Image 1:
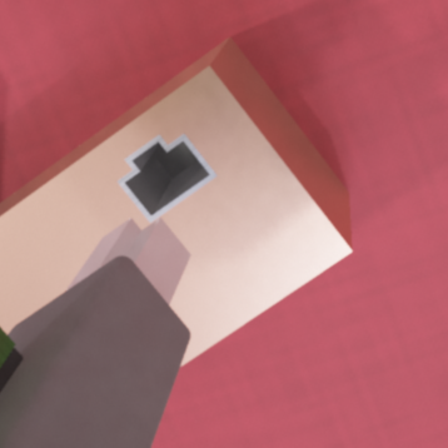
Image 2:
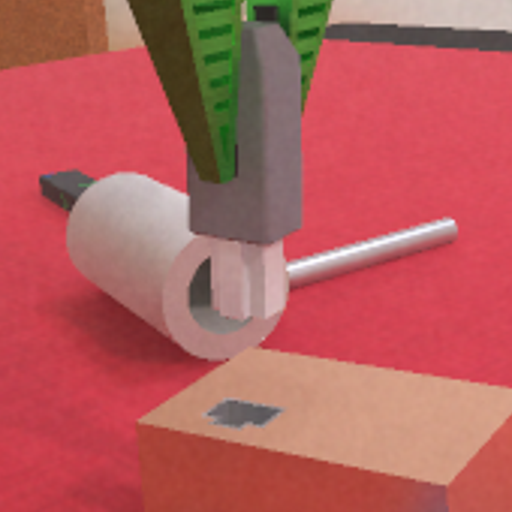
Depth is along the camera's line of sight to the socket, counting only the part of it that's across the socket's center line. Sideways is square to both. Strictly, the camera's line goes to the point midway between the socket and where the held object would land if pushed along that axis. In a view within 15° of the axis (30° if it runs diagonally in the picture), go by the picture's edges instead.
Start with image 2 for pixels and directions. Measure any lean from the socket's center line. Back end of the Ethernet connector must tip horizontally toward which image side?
Left
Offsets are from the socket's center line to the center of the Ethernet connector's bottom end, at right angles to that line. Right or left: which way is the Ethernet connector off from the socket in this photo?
It's off to the right.
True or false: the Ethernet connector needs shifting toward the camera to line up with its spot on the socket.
True
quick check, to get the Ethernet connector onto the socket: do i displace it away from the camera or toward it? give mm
toward the camera, 2 mm
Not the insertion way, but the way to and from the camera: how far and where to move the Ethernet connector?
2 mm closer to the camera
